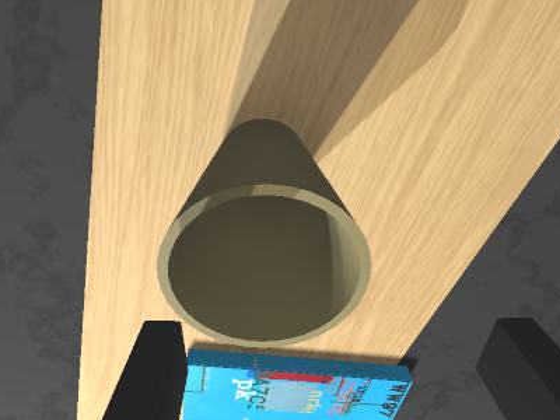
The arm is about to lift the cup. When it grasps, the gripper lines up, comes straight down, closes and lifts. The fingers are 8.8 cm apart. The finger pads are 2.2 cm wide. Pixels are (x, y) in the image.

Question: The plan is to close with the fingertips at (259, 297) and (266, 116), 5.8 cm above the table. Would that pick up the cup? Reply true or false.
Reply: true
